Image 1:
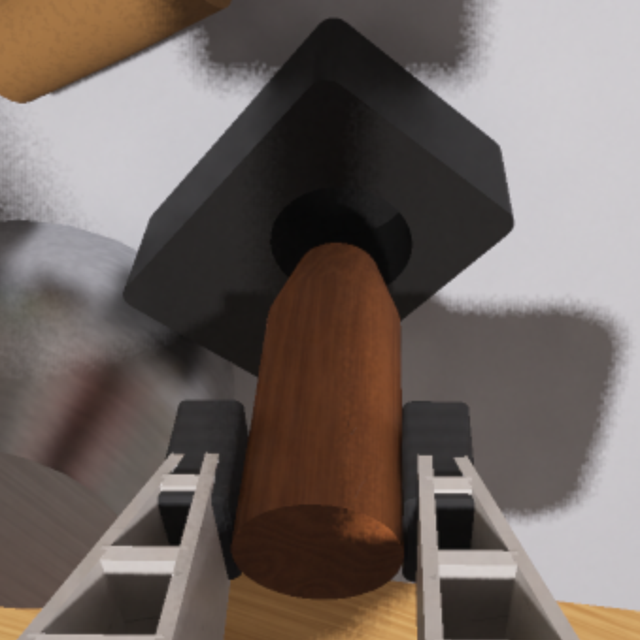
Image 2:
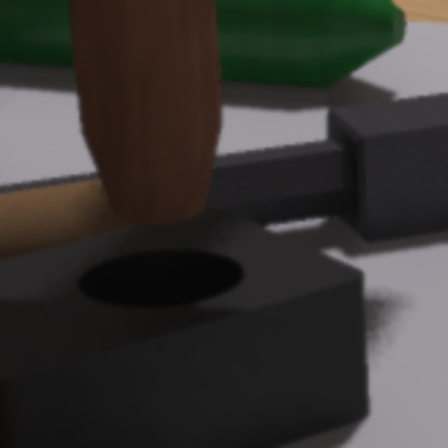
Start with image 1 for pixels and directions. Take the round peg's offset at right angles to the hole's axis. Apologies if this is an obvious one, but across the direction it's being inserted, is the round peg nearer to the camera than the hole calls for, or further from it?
nearer
